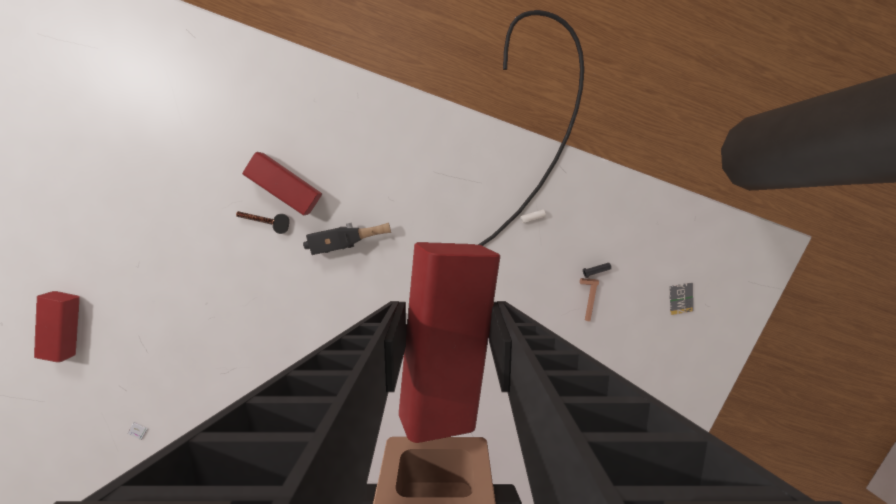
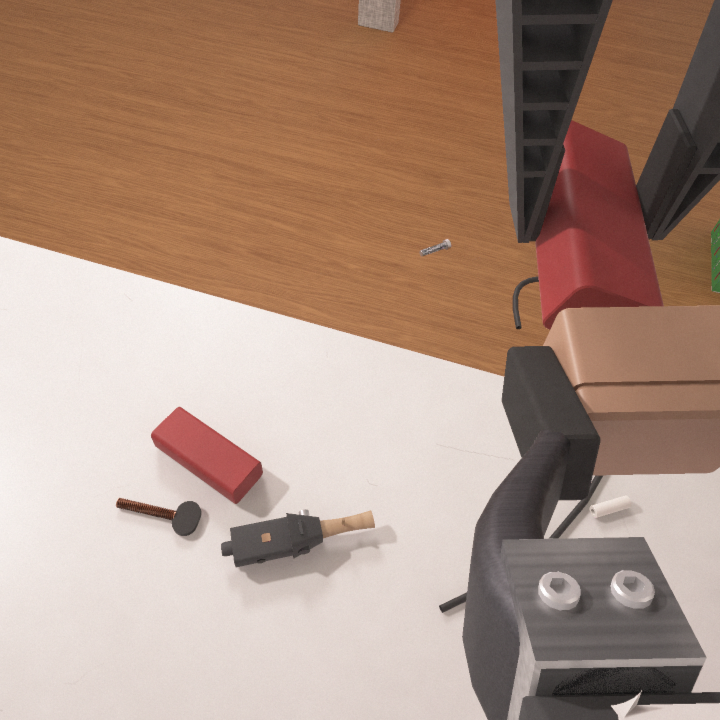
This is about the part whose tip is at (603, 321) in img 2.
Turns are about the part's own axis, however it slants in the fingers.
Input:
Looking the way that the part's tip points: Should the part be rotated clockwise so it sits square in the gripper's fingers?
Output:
Yes
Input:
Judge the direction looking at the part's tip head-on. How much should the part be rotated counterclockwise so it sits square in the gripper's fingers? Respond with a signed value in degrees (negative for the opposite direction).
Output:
+22
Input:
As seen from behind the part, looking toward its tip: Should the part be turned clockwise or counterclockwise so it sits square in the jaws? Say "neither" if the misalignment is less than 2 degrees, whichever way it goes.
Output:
Clockwise
